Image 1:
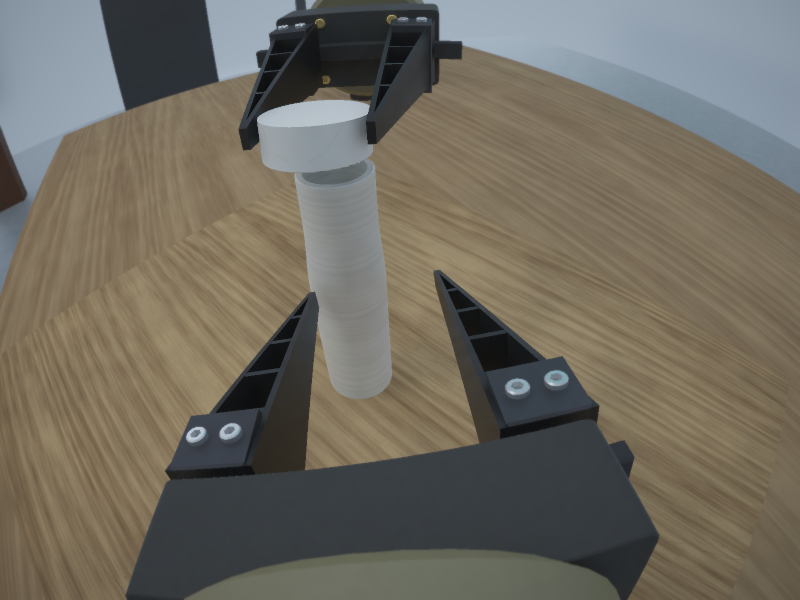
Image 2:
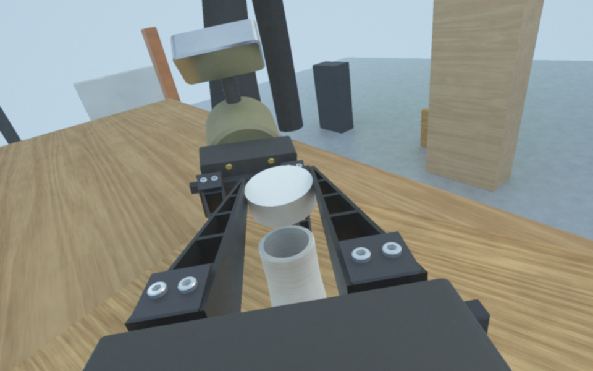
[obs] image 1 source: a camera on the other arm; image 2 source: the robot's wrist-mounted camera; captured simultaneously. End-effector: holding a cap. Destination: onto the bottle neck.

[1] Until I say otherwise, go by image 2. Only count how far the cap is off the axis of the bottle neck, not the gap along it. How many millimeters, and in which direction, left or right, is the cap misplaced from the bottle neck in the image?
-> 2.5 mm, right
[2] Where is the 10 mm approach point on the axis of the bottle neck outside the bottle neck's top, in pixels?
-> (282, 225)
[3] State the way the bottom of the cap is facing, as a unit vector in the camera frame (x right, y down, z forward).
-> [0.16, 0.81, 0.57]
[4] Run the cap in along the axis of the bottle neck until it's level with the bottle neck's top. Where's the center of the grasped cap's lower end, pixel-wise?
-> (287, 224)
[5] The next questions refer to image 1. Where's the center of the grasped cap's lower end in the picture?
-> (317, 153)
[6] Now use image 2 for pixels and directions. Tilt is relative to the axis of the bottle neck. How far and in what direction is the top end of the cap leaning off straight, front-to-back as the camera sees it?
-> 6° toward the camera
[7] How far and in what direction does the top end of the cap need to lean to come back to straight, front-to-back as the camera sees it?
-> 6° away from the camera
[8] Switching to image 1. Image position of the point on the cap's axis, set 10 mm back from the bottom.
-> (315, 122)
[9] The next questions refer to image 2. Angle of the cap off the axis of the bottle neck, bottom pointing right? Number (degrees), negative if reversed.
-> 1
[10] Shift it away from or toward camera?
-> Toward
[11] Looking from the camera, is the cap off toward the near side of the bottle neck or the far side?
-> Far side
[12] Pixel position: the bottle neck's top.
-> (286, 241)
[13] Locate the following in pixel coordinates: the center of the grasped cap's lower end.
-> (283, 204)
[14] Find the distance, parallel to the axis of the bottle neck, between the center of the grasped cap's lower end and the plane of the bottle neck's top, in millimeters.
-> 12.7 mm
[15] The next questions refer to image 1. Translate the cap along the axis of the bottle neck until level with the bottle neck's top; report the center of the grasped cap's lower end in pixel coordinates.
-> (322, 188)
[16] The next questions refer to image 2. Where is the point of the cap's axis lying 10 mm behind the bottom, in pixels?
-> (279, 189)
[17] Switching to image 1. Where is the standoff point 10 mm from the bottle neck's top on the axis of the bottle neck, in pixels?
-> (331, 143)
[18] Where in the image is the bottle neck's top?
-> (334, 169)
